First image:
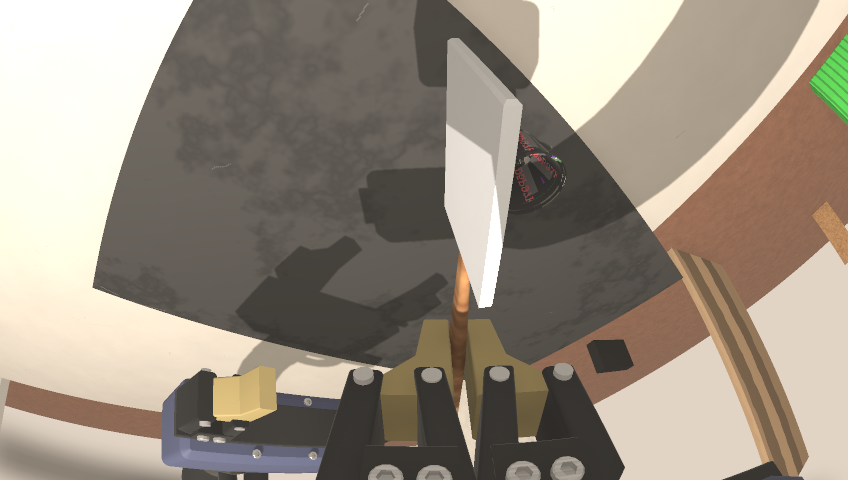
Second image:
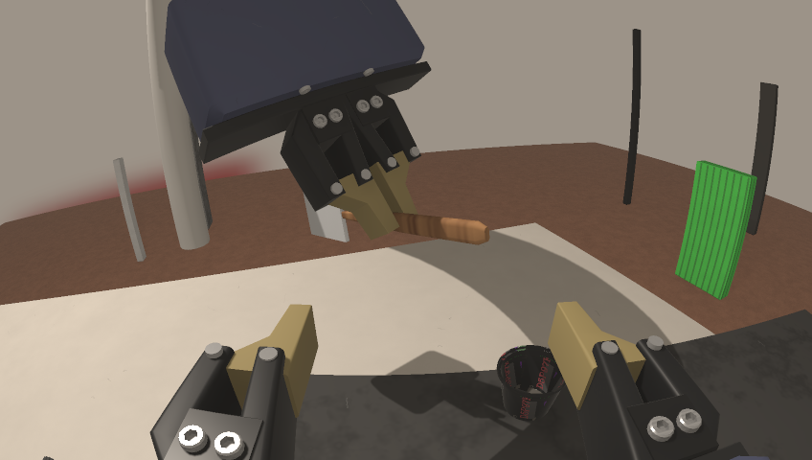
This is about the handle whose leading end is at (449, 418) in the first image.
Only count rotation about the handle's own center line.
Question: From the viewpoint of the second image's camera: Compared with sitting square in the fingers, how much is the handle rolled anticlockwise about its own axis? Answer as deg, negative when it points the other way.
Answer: -10

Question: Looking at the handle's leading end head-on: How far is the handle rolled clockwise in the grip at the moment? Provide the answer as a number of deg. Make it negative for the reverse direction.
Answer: 10

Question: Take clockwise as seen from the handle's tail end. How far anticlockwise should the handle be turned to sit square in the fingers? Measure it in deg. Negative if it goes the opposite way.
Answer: -10
